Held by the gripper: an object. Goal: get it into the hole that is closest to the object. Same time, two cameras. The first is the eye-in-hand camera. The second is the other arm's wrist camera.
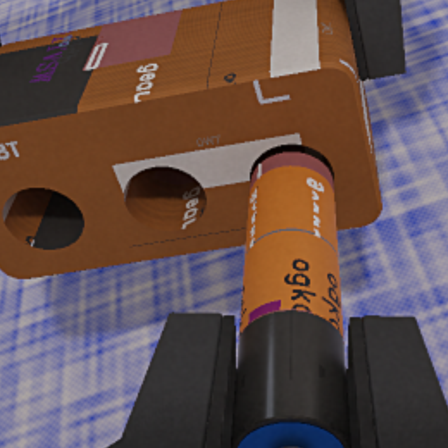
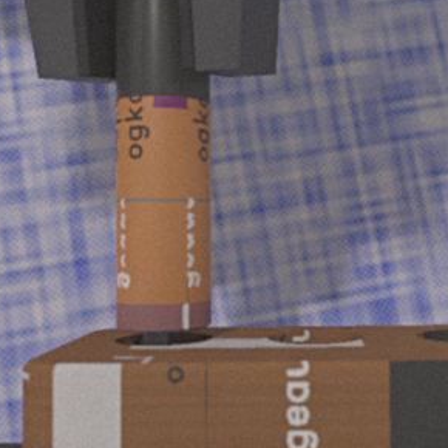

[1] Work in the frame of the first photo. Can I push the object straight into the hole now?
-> Yes. It's lined up and straight, so guide it straight in.
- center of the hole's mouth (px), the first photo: [291, 178]
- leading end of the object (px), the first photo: [291, 184]
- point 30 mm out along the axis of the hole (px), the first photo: [290, 313]
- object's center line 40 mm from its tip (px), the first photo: [291, 384]
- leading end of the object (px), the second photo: [164, 326]
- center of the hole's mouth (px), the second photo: [164, 338]
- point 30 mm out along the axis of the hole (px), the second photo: [164, 143]
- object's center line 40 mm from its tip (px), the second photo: [163, 67]
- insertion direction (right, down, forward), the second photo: [0.01, 1.00, -0.03]
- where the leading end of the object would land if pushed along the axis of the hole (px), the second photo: [164, 338]
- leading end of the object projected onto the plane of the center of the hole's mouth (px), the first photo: [291, 177]
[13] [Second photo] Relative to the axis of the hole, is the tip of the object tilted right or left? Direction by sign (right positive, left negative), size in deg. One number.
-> +0.1
